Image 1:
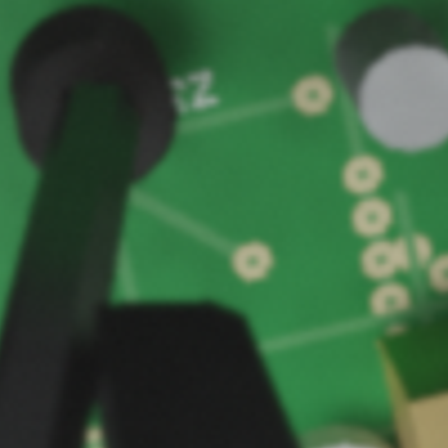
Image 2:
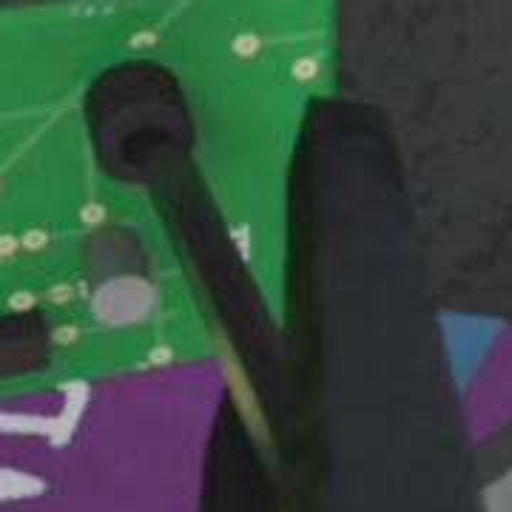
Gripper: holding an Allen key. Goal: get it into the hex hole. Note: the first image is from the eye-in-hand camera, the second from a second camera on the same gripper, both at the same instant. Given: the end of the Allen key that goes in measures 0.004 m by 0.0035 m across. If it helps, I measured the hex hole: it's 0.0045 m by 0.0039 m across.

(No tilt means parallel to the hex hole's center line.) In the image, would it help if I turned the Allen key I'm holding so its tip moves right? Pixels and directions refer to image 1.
No
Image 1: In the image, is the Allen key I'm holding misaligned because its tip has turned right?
Yes
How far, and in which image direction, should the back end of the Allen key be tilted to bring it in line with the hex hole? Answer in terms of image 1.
10° to the right
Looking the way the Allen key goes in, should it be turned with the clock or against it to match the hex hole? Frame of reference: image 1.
Against it
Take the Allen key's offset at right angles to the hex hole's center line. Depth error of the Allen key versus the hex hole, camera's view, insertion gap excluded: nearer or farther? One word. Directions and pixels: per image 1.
nearer
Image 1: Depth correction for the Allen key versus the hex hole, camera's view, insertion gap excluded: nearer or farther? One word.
farther
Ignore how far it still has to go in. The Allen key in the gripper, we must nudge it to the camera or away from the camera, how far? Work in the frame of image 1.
Away from the camera, 1 mm.
